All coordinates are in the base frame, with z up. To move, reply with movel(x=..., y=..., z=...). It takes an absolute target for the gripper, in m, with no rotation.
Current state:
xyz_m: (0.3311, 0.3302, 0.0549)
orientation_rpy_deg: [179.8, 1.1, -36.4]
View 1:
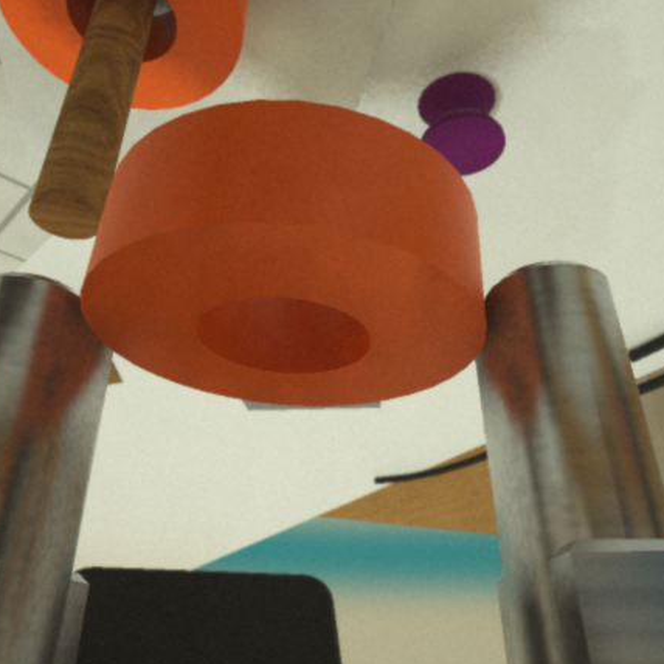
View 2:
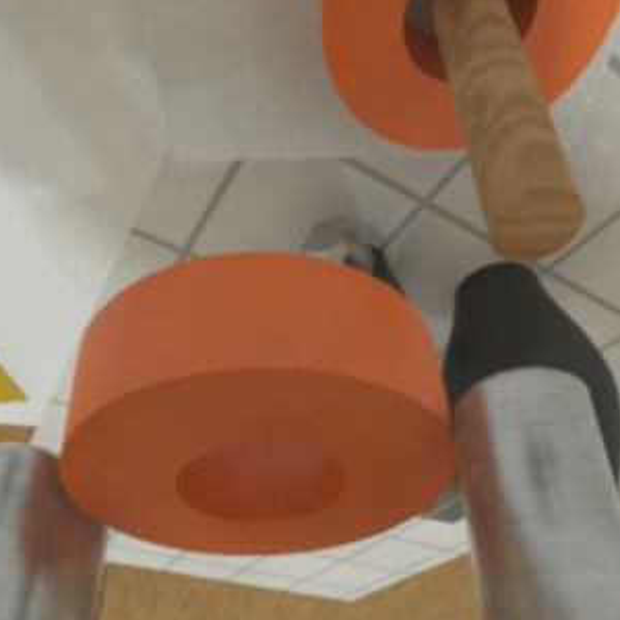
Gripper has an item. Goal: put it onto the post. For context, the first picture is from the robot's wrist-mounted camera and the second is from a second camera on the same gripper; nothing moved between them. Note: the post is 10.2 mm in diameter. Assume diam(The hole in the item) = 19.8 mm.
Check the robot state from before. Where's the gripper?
(0.3311, 0.3302, 0.0549)
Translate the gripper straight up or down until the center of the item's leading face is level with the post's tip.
movel(x=0.3311, y=0.3302, z=0.0459)
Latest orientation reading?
[179.8, 1.1, -36.4]
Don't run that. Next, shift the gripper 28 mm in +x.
movel(x=0.3591, y=0.3302, z=0.0549)
